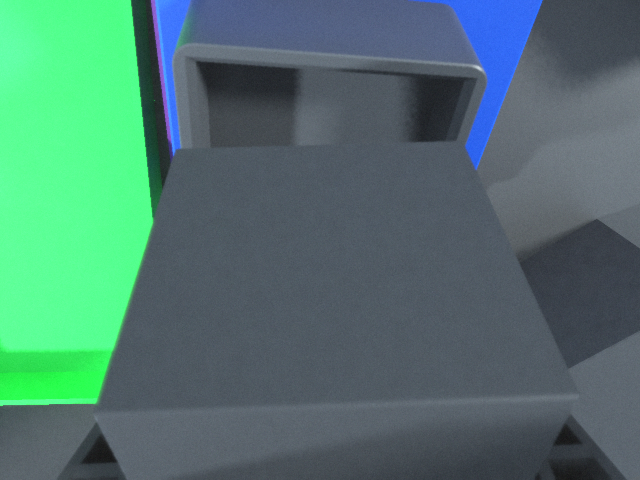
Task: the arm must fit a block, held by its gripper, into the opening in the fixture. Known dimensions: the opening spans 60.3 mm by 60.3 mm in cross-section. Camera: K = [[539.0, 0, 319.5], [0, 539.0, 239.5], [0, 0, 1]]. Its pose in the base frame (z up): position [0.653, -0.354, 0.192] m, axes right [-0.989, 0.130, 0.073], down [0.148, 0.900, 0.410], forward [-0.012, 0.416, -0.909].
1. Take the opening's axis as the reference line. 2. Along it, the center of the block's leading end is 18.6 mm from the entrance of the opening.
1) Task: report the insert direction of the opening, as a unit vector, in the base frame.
[-0.08, -0.36, -0.93]

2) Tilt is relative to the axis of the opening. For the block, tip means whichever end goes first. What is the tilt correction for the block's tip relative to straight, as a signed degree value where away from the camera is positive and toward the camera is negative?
-5°

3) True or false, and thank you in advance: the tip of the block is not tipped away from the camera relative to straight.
False

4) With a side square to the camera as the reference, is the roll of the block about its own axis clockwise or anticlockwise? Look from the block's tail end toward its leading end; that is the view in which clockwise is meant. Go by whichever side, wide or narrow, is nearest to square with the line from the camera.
clockwise

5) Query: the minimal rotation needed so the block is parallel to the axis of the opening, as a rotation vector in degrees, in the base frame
[-5, 1, 0]

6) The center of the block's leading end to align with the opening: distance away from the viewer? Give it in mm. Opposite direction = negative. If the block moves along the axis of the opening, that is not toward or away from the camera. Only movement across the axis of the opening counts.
-6.4

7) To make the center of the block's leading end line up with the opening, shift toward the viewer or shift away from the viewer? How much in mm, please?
6.4 mm toward

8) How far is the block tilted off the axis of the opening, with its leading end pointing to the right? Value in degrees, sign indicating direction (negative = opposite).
0

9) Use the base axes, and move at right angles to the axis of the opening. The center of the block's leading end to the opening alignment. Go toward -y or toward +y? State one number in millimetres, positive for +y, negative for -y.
-5.8

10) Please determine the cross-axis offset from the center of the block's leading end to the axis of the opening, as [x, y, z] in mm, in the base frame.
[-1.1, -5.8, 2.4]

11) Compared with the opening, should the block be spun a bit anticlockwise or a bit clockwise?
clockwise

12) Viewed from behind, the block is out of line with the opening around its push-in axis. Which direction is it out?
Counterclockwise

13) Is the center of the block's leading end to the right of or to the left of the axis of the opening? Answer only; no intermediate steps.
left

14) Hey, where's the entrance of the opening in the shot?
(320,181)

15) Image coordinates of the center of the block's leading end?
(320,250)

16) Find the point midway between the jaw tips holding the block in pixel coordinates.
(327,355)

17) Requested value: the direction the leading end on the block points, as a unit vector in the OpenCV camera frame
[-0.04, -0.65, 0.76]

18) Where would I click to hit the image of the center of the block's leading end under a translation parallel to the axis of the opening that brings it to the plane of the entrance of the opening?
(318,199)

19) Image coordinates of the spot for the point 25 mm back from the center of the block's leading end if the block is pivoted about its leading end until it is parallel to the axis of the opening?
(325,336)
